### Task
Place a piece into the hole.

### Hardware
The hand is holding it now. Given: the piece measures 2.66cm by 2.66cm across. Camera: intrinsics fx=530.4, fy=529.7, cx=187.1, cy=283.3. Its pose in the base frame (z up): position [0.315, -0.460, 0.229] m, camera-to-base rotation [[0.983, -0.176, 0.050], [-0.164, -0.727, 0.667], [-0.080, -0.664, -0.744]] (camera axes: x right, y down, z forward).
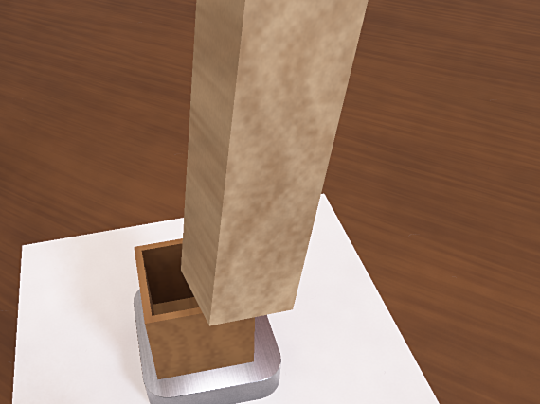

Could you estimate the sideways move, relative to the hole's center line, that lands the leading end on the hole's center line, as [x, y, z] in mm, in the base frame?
[-11.8, 15.1, 0.0]
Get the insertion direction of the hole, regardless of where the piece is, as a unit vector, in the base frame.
[0.00, 0.00, -1.00]
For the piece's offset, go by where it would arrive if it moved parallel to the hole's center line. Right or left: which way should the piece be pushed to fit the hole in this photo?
It should be pushed to the left.
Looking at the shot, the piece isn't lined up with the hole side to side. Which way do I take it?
Left
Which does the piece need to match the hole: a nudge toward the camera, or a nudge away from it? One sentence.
It needs a nudge away from the camera.
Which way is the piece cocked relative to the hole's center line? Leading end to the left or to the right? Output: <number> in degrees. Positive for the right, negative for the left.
-8
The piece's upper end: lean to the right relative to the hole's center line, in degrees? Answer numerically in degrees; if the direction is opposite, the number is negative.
8
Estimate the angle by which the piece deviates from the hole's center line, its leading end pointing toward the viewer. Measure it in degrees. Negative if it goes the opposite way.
9
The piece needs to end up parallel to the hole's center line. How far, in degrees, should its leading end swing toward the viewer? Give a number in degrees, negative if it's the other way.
-9
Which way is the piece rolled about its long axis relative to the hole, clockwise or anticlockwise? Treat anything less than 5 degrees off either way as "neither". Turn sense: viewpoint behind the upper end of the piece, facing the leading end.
anticlockwise
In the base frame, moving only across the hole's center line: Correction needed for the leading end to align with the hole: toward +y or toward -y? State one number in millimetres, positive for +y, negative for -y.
15.1
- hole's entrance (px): (190, 273)
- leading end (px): (234, 289)
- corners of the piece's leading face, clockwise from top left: (180, 270), (256, 257), (292, 309), (209, 325)
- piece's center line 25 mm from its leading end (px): (244, 221)
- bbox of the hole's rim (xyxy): [141, 235, 245, 315]
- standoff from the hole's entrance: 5.7 mm
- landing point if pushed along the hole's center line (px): (235, 300)
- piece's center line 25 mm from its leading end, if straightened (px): (233, 229)
